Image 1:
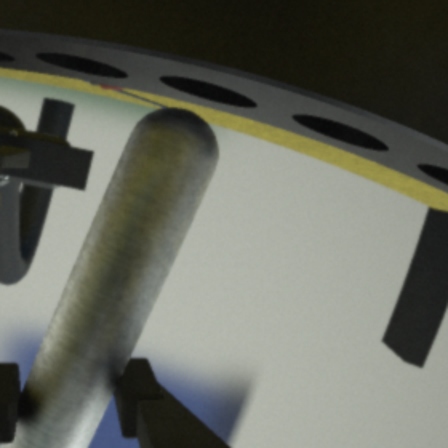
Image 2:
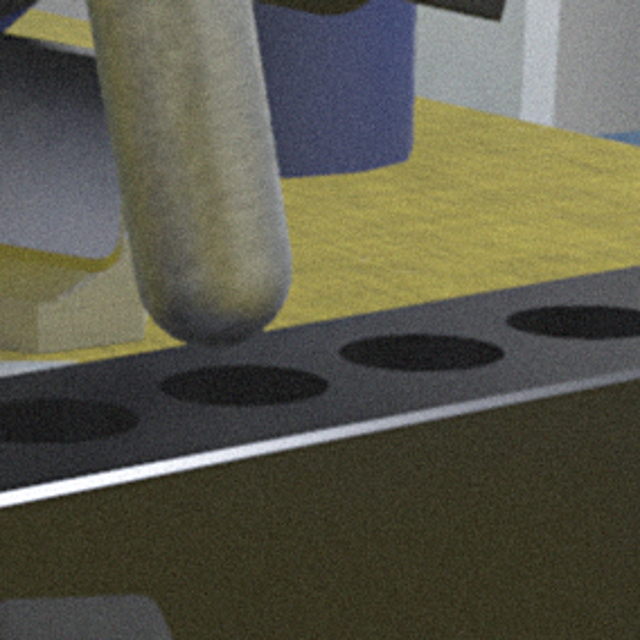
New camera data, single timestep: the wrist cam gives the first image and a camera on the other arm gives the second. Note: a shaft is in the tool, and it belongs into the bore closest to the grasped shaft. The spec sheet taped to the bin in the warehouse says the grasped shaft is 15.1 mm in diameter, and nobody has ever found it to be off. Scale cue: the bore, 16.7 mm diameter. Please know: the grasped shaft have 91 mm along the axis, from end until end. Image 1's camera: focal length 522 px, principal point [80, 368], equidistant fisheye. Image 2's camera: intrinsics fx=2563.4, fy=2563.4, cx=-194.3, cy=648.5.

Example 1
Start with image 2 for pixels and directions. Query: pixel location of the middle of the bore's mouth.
[243, 385]
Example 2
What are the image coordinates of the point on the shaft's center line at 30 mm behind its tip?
[174, 37]
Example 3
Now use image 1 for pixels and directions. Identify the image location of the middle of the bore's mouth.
[208, 92]
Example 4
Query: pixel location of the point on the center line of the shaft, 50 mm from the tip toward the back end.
[73, 378]
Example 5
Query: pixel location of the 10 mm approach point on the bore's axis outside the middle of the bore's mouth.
[193, 148]
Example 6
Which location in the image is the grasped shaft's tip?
[190, 112]
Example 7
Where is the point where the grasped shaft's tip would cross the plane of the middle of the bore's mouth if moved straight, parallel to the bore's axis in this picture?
[196, 88]
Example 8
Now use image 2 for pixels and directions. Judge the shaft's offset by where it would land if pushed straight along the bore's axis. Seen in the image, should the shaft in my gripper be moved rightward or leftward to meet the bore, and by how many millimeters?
Rightward, 2 mm
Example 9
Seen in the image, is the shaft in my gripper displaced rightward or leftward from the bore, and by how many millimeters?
Leftward, 2 mm
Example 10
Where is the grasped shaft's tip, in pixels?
[226, 344]
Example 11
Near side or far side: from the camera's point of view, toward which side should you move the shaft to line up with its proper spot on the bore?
Far side
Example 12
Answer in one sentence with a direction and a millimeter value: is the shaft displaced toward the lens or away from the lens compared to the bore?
It is displaced 1 mm toward the lens.
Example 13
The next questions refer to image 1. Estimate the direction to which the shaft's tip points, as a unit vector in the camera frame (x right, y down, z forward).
[0.38, -0.87, -0.31]
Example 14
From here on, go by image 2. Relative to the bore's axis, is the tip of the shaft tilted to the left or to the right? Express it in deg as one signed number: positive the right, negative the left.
10.0
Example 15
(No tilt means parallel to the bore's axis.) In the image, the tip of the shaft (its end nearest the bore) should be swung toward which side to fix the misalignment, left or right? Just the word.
left
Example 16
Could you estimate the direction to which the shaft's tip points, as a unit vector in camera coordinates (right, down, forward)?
[0.21, 0.93, 0.29]
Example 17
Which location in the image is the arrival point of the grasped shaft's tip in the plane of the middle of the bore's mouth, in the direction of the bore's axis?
[225, 387]
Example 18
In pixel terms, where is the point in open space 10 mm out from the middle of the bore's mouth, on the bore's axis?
[245, 285]
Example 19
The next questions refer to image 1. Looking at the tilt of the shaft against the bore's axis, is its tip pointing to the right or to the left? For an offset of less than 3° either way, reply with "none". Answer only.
Right
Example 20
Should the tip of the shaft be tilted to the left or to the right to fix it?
The tip should be tilted to the left.
